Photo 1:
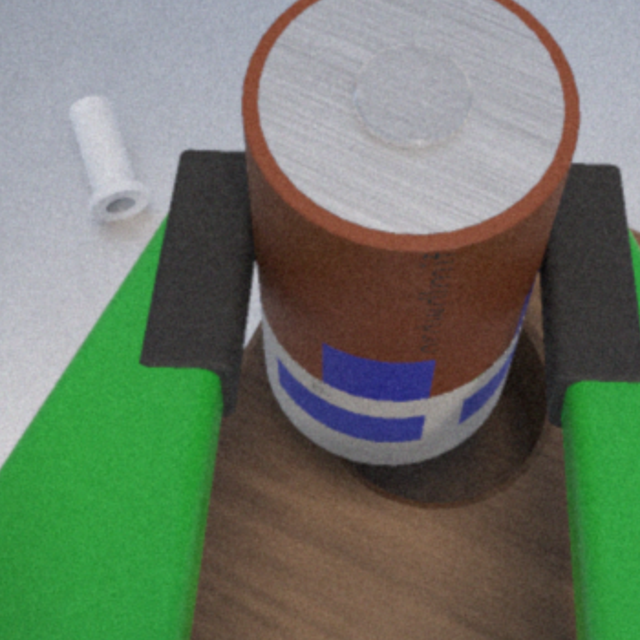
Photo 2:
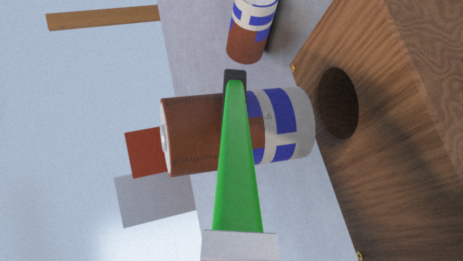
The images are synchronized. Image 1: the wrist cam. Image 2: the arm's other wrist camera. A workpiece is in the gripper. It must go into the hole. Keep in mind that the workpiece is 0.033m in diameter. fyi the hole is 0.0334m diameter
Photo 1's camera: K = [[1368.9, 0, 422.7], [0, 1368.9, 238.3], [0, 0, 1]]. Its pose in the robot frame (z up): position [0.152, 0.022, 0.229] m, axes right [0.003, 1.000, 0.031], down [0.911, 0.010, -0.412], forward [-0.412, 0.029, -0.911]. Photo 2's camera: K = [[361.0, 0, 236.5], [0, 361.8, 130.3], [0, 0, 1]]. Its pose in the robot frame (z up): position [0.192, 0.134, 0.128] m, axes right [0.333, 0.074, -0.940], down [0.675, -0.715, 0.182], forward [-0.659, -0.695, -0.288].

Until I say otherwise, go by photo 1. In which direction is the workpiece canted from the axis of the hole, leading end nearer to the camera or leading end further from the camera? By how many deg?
4° nearer
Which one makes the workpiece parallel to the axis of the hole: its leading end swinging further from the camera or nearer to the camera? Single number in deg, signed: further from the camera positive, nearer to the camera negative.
4
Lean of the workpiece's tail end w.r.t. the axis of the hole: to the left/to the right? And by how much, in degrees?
2° right
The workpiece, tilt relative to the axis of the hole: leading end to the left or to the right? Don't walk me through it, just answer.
Left
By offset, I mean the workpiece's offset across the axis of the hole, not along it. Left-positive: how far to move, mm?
-7 mm
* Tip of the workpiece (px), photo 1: [387, 349]
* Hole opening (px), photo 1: [436, 389]
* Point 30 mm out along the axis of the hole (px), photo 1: [445, 315]
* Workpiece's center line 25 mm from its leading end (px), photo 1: [395, 266]
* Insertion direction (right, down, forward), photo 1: [-0.03, 0.41, 0.91]
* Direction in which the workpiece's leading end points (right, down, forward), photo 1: [-0.06, 0.47, 0.88]
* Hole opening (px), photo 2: [334, 104]
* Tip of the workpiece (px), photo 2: [298, 122]
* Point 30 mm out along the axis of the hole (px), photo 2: [274, 115]
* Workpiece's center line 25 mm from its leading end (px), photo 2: [247, 128]
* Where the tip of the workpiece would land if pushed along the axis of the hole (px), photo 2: [330, 115]
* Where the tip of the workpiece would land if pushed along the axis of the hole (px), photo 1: [386, 388]
